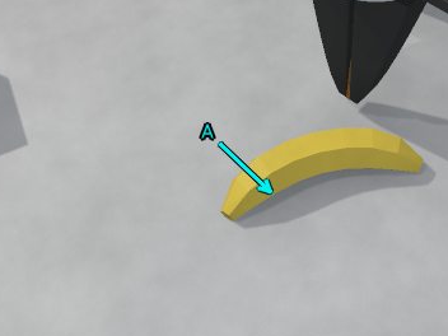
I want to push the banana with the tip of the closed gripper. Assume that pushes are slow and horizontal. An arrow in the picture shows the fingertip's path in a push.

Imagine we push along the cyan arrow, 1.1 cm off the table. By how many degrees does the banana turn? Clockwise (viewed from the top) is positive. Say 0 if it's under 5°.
-23
